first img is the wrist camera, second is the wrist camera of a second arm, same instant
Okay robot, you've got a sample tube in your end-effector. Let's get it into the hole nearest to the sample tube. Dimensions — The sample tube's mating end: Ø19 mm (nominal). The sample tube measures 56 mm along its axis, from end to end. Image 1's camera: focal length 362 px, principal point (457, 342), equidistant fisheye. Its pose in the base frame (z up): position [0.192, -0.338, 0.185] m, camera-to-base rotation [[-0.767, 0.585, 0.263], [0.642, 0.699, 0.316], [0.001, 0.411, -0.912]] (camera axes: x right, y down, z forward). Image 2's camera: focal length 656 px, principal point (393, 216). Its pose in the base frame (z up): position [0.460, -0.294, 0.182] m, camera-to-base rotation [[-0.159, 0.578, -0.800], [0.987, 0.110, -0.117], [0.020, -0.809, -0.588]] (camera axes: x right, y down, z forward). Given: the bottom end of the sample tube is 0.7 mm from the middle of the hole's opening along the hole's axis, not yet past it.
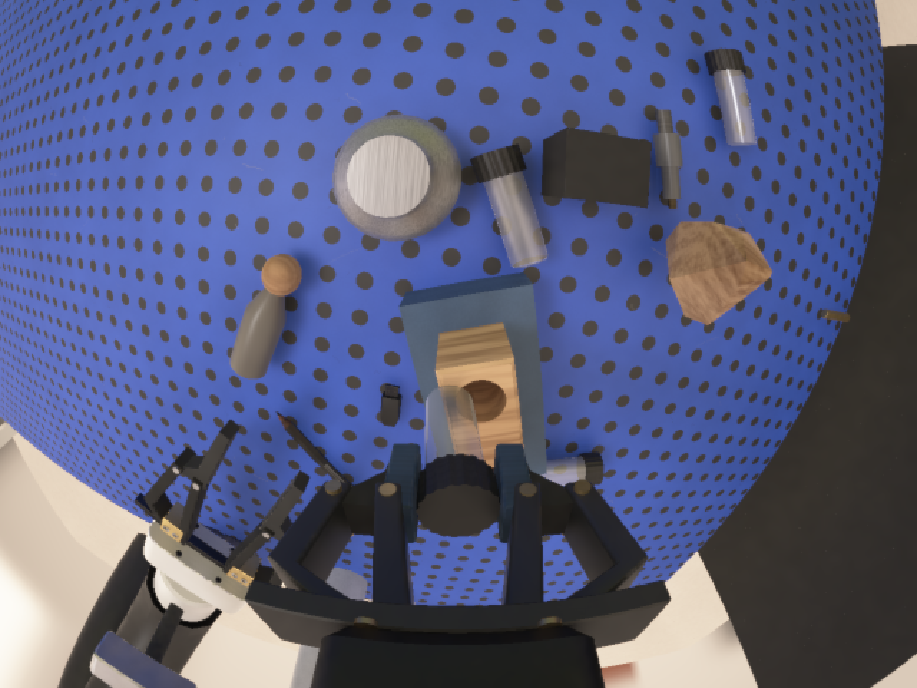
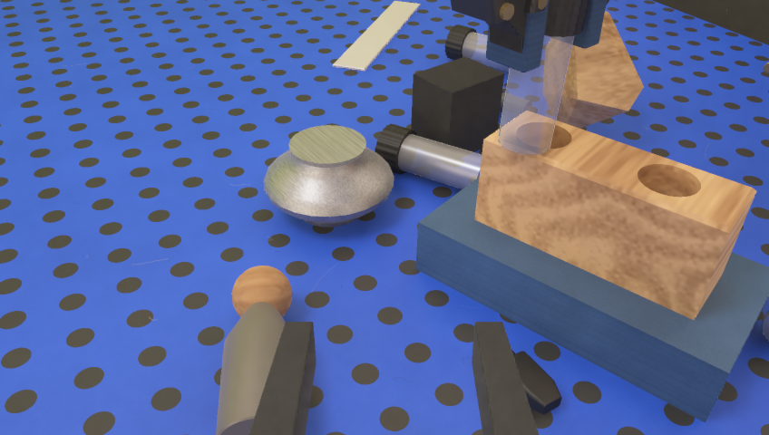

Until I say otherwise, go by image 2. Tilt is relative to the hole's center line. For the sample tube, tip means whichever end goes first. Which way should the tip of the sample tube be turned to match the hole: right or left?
Right

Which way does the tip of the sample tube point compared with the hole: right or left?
Left

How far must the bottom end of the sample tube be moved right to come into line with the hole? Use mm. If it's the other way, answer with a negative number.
6.7

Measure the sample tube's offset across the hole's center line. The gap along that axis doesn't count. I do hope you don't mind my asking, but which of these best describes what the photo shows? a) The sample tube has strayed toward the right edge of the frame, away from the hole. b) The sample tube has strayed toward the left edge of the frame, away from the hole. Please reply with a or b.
b

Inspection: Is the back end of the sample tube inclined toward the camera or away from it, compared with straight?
The back end is inclined 4° away from the camera.

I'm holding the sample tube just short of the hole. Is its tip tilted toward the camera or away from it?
Toward the camera.

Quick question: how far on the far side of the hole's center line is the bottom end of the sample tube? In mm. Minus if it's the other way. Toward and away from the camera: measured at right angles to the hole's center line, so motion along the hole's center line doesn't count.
-10.8

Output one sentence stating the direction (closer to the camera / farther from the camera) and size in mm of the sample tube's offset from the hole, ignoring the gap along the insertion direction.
The sample tube is 10.8 mm closer to the camera.
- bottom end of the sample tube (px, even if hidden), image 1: (449, 404)
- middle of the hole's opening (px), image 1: (481, 402)
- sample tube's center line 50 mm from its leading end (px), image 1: (457, 498)
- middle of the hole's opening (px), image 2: (544, 135)
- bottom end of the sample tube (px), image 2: (523, 144)
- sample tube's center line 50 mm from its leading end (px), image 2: (550, 5)
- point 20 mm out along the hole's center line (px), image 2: (552, 85)
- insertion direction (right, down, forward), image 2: [-0.02, 0.81, 0.59]
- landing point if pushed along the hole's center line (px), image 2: (523, 146)
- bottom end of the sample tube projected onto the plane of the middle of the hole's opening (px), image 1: (449, 403)
